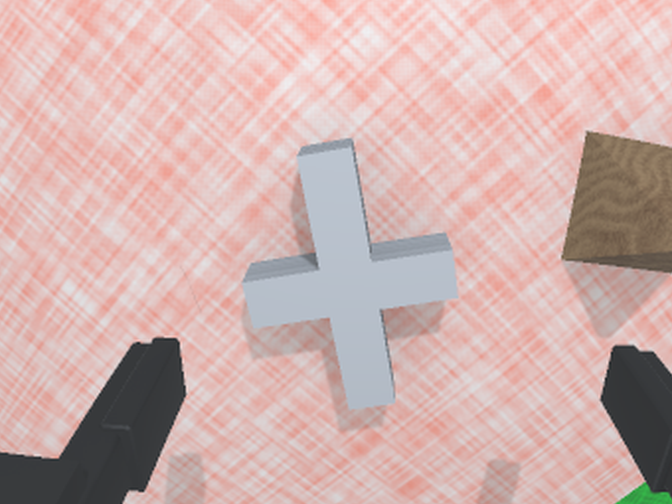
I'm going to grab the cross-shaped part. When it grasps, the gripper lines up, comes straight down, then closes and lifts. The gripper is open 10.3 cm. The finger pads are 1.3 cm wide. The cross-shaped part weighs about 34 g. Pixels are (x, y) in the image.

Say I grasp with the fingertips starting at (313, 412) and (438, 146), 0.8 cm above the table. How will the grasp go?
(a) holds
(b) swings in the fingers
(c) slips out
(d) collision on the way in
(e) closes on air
a
